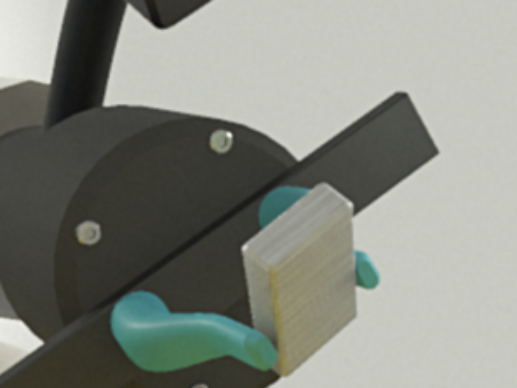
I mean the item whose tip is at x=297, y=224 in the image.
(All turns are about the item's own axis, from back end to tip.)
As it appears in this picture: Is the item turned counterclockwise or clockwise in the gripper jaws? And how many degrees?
6.0° counterclockwise
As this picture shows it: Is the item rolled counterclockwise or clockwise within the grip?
counterclockwise
